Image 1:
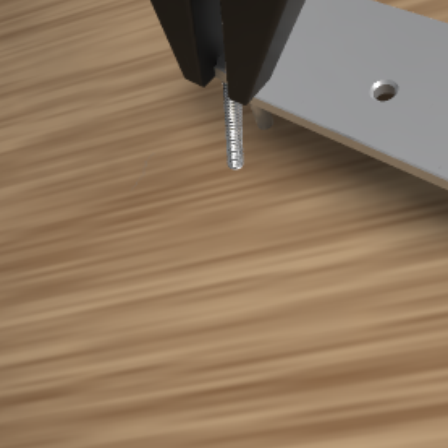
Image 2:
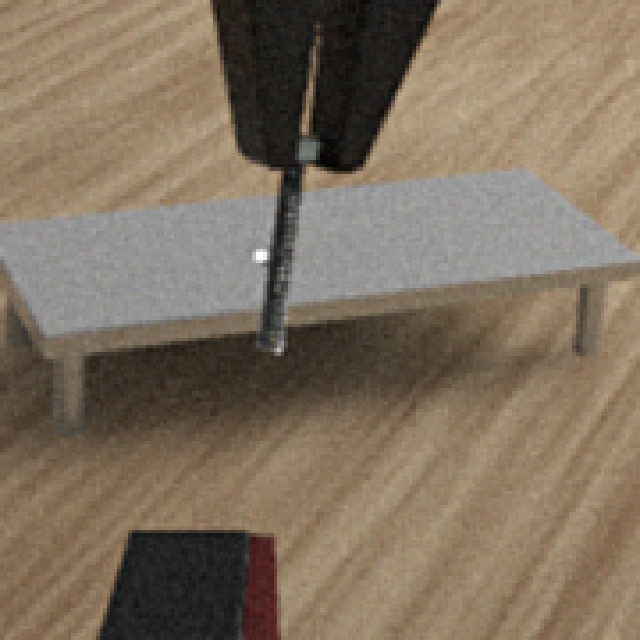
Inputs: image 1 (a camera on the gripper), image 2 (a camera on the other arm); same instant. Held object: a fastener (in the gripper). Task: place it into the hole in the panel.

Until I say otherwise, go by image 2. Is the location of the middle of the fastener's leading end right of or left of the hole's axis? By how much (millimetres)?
0 mm
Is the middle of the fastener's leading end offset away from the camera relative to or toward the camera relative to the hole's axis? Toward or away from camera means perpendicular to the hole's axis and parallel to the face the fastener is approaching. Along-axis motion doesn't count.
Toward
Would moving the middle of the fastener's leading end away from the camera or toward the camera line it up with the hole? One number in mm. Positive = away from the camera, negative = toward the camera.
42
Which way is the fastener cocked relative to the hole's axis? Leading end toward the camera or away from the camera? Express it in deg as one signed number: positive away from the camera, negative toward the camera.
-14
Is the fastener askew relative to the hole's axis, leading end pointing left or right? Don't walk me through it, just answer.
Left
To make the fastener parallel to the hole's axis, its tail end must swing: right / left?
Left
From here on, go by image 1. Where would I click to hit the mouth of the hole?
(384, 90)
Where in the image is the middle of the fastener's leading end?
(235, 164)
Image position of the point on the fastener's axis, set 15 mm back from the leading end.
(233, 118)
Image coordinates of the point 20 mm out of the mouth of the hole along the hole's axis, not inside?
(375, 26)
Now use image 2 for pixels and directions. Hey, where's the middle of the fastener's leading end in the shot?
(268, 348)
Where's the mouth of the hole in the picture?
(276, 259)
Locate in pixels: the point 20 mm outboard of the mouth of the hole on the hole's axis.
(282, 144)
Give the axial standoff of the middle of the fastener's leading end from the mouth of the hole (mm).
5 mm
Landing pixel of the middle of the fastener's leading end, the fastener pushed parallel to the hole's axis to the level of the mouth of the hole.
(267, 381)
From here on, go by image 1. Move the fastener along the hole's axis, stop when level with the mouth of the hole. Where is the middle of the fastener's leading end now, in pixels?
(241, 177)
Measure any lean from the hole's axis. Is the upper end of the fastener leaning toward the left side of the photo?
No
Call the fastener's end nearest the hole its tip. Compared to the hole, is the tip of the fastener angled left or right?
Left.
